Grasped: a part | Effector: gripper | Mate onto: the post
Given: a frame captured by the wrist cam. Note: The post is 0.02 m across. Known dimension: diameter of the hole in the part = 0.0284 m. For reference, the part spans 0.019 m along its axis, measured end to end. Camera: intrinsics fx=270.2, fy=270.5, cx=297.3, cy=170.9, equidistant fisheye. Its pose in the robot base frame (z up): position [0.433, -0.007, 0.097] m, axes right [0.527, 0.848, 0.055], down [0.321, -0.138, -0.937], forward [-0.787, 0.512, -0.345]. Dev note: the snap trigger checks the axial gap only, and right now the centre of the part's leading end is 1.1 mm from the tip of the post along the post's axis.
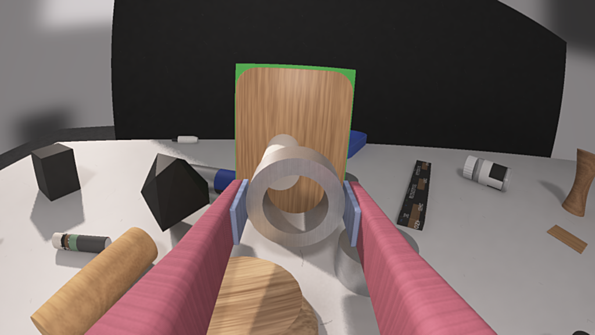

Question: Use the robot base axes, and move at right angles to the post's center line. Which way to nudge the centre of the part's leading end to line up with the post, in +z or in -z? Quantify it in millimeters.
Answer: +z, 8.0 mm

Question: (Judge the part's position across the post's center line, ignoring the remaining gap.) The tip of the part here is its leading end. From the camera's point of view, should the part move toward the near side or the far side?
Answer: Toward the near side.

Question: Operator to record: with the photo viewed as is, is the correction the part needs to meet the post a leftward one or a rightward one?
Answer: Leftward

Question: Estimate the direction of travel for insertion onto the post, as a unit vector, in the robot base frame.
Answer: [-0.85, 0.53, 0.00]

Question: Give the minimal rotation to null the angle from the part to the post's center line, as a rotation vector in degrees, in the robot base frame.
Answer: [0, 0, 0]
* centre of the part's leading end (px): [295, 188]
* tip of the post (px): [279, 171]
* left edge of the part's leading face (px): [252, 184]
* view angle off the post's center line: 21 degrees
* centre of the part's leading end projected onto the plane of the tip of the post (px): [295, 187]
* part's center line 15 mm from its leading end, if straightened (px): [295, 202]
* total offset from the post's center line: 11.5 mm
